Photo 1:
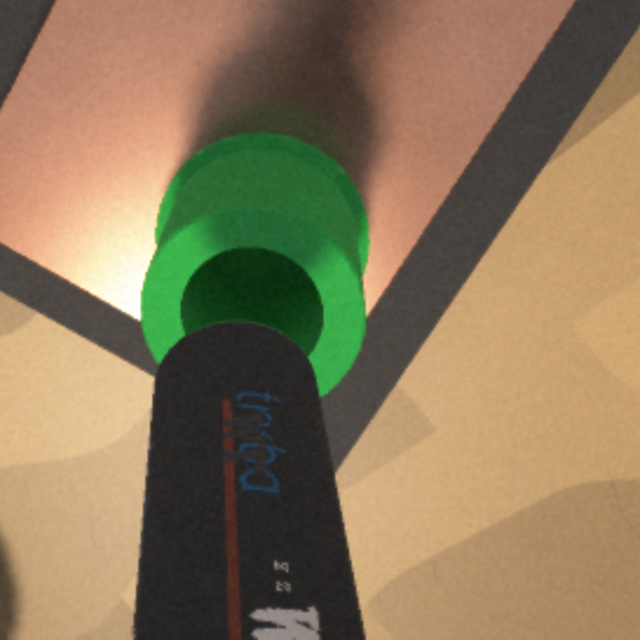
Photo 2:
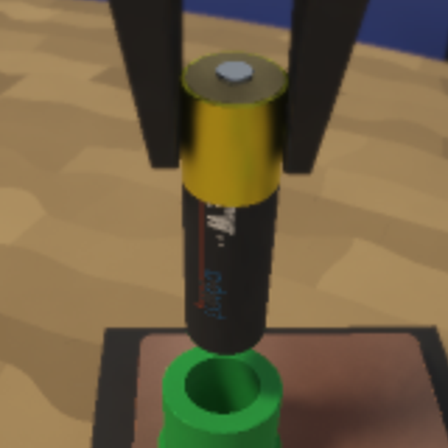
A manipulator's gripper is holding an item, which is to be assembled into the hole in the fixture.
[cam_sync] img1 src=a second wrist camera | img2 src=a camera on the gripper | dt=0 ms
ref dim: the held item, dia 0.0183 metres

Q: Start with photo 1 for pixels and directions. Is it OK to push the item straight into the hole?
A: No. Tilt the item's rear end 7° left and 4° towards the camera, pivoting on its tip. Move the item 0.7 mm right. Then slide it straight in.
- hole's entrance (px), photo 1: [251, 314]
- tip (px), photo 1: [235, 390]
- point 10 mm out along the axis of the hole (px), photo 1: [246, 351]
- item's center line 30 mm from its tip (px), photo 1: [246, 611]
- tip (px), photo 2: [225, 324]
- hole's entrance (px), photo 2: [222, 384]
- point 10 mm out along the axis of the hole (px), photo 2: [223, 356]
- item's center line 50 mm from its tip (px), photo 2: [232, 148]
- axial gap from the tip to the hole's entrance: 19.7 mm
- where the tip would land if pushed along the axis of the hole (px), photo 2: [222, 381]
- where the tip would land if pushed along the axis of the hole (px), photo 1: [246, 310]
